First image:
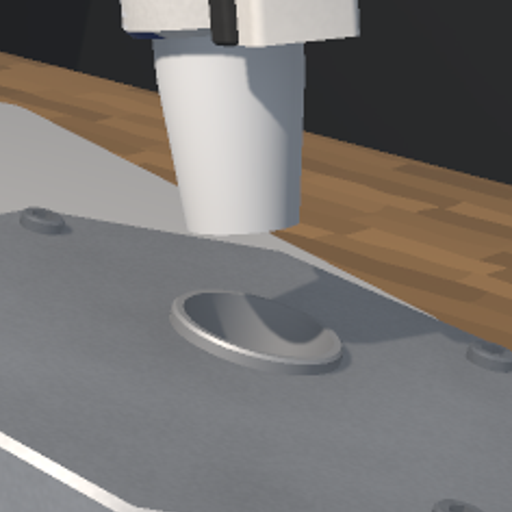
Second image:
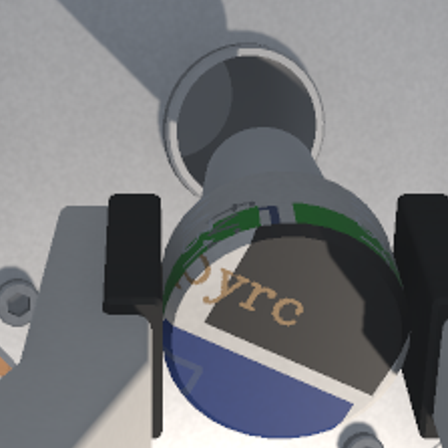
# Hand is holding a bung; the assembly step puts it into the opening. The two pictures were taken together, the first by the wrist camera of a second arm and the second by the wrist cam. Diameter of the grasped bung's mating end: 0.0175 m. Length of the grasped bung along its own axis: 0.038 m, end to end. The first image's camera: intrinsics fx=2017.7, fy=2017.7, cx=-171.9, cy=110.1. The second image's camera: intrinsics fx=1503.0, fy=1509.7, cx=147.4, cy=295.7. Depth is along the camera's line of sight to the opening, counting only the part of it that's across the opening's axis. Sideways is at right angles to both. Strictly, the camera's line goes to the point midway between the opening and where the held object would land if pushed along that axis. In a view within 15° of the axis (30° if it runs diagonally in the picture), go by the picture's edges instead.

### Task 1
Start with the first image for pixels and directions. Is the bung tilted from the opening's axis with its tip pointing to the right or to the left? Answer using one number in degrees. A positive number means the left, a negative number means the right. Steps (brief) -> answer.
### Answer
Tip at (243, 225)
20 mm back along its center line: (229, 60)
If it were straight, that would be at (284, 68)
The difference has a component of 55.5 px to the left
At about 8.58 px/mm, that's 55.5 / 8.58 = 6.5 mm
Its rear end leans asin(6.5 / 20) = 19° that way, so its tip points to the right
=> -19

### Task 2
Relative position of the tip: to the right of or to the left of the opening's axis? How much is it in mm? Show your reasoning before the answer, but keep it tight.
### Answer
Tip at (243, 225), opening at (258, 323)
Gap along the axis ≈ 11.5 mm
Pushed straight in, it lands at (220, 312)
Its miss has a component of 39.7 px to the left
Scale that way ≈ 8.4 px/mm
Offset = 39.7 / 8.4 = 4.7 mm
=> 4.7 mm left

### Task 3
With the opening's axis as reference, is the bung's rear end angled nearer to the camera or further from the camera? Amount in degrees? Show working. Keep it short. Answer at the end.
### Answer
If it were straight, the bung would be seen about 73° from end-on
It's seen about 81° from end-on
Its rear end leans 81 - 73 = 8° further from the camera, so its tip points nearer to the camera
=> 8° further

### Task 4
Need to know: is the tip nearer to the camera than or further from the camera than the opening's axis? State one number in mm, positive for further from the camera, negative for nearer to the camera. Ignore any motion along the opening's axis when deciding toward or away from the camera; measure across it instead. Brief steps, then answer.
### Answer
The first image: tip at (243, 225), opening at (258, 323)
The second image: tip at (261, 179), opening at (247, 129)
Let g be the gap along the axis, d the offset away from the first image's camera, and s the offset to the right in the first image
s ≈ -4.7 mm
In the first image it looks 10.9 mm out along the axis: 0.94 g + 0.33 d = 10.9
In the second image it looks 3.9 mm out along the axis: 0.33 g - 0.94 d - 0.04 s = 3.9
Solving: g = 11.6 mm, d = 0.1 mm
=> 0.1
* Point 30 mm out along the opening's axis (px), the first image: (320, 90)
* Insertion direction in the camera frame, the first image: [-0.19, 0.94, 0.28]
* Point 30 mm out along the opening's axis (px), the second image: (331, 166)
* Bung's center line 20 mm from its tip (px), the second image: (273, 256)
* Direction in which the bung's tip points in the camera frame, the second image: [0.00, -0.48, 0.88]
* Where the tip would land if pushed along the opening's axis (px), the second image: (232, 164)
